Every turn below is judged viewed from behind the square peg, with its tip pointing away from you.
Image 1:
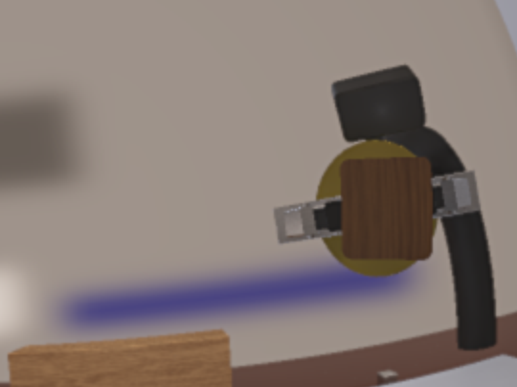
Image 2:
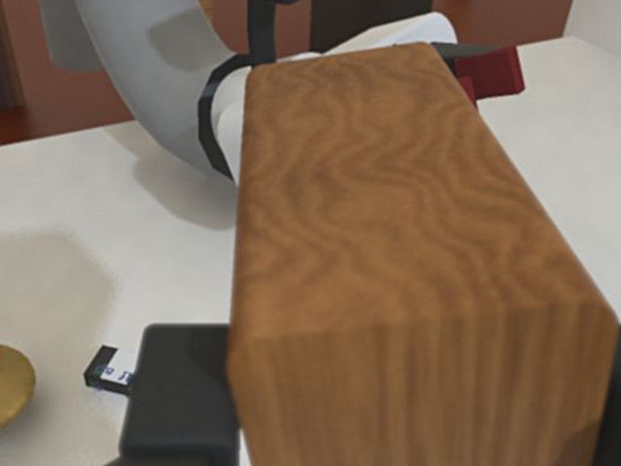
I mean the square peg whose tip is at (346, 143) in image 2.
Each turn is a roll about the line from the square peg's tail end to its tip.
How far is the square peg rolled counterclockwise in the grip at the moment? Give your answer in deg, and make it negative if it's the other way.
9
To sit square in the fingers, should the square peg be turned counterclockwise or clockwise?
Clockwise
